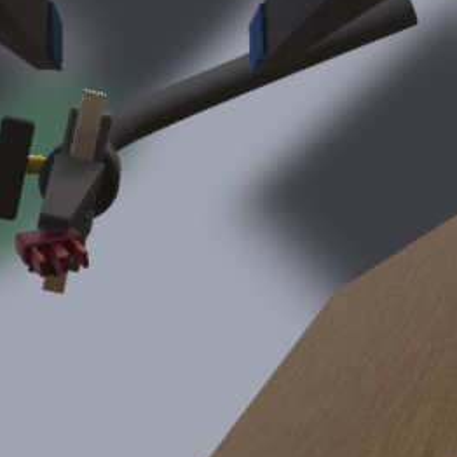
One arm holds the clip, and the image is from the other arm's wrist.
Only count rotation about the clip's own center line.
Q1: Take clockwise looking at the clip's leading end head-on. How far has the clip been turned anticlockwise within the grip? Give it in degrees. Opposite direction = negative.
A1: 16.2
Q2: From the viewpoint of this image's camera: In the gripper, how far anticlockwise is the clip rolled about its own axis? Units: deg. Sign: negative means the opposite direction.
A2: 16.2
